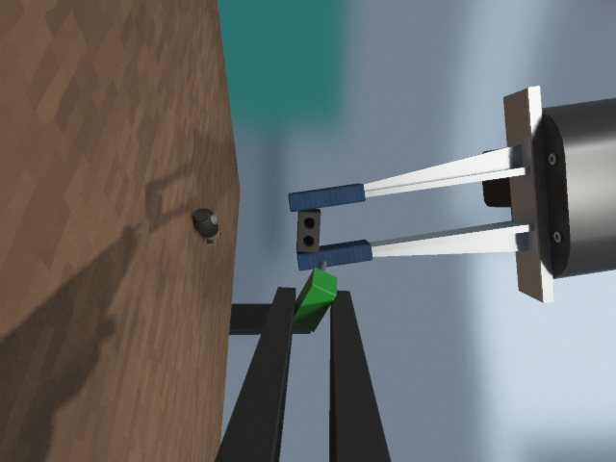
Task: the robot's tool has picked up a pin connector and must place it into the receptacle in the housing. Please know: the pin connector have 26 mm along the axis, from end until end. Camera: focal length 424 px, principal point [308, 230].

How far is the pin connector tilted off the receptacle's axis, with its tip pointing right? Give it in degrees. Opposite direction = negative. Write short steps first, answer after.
Tip at [318, 272]
20 mm back along its center line: [314, 299]
If it were straight, that would be at [318, 284]
The difference has a component of 4.2 px left
At about 2.88 px/mm, that's 4.2 / 2.88 = 1.5 mm
Its rear end leans asin(1.5 / 20) = 4° that way, so its tip points right
=> +4
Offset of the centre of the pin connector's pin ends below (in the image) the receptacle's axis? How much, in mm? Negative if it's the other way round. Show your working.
Tip at [318, 272], receptacle at [308, 232]
Gap along the axis ≈ 22.2 mm
Pushed straight in, it lands at [317, 261]
Its miss has a component of 28.9 px toward the bottom of the picture
Scale that way ≈ 2.23 px/mm
Offset = 28.9 / 2.23 = 13.0 mm
=> +13.0
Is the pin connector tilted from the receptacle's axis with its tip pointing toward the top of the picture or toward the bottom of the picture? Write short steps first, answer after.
Tip at [318, 272]
20 mm back along its center line: [314, 299]
If it were straight, that would be at [318, 284]
The difference has a component of 15.0 px toward the bottom of the picture
At about 2.8 px/mm, that's 15.0 / 2.8 = 5.4 mm
Its rear end leans asin(5.4 / 20) = 16° that way, so its tip points toward the top of the picture
=> up
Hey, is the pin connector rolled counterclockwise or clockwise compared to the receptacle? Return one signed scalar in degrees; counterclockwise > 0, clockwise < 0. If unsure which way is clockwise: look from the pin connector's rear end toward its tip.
-24
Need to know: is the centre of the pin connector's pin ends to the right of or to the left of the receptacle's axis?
right
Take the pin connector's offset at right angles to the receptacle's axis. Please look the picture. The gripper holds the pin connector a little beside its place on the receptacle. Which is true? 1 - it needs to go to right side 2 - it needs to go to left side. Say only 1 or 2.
2
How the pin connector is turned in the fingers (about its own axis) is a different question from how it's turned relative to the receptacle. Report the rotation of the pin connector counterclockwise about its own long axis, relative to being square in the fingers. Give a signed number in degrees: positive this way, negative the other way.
-23
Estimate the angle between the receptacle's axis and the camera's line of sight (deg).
7 deg
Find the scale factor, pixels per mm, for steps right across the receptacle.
2.3
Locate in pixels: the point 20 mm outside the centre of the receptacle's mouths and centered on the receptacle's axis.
[307, 238]
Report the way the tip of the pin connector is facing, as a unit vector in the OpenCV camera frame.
[0.09, -0.38, 0.92]
